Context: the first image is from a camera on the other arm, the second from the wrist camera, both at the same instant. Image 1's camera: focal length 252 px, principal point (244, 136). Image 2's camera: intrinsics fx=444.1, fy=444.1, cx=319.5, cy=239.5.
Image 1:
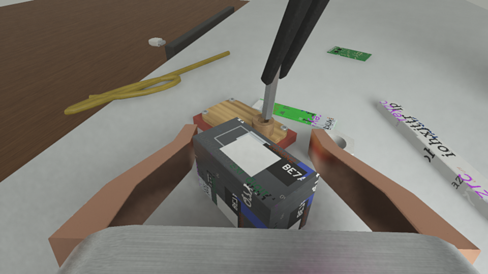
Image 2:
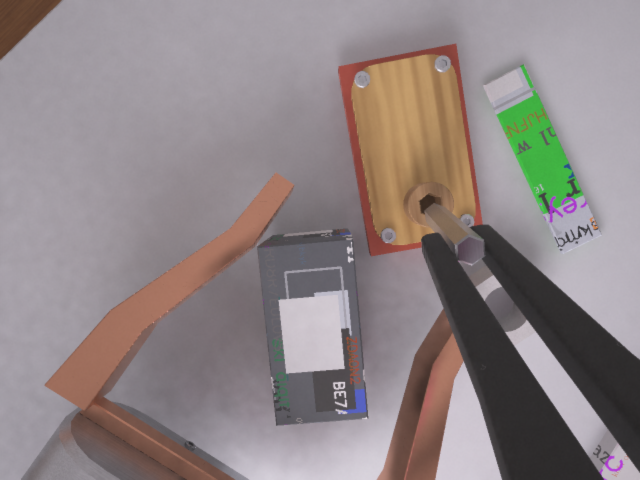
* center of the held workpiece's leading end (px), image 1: (266, 116)
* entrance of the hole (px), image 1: (263, 119)
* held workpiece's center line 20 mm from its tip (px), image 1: (269, 96)
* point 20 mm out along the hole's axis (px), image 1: (264, 98)
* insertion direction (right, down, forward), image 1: [-0.01, 0.79, 0.62]
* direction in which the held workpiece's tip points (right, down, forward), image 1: [-0.05, 0.69, 0.72]
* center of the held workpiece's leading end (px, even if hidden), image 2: (435, 214)
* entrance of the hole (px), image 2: (431, 204)
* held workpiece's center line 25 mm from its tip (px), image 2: (448, 227)
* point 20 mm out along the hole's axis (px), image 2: (443, 206)
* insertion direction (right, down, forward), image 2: [0.02, -0.10, 0.99]
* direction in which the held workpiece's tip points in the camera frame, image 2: [0.07, -0.24, 0.97]
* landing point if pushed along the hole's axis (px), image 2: (432, 213)
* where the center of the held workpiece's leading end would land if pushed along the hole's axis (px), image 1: (266, 121)

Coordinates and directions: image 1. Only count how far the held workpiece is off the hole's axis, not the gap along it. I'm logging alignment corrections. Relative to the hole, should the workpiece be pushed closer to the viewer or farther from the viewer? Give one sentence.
It should be pushed farther from the viewer.

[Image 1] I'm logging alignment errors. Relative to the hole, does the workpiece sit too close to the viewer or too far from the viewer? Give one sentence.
It sits too close to the viewer.

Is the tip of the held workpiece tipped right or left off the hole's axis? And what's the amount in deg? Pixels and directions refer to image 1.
3° left

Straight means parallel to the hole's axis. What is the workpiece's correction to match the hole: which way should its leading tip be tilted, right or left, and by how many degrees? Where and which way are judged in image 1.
Right, 3 degrees

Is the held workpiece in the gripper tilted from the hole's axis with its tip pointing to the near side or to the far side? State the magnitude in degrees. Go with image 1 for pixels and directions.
8° to the far side

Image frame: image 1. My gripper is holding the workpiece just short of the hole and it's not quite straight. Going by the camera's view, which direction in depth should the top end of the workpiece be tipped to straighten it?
Away from the camera

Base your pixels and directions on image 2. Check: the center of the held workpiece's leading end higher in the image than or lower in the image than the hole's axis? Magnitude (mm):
3.6 mm lower

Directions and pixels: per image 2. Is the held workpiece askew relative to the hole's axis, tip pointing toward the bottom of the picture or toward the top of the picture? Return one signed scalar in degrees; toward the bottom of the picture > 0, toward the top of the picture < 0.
-8

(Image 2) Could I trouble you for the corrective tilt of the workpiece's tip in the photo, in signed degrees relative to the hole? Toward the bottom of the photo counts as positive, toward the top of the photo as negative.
+8°
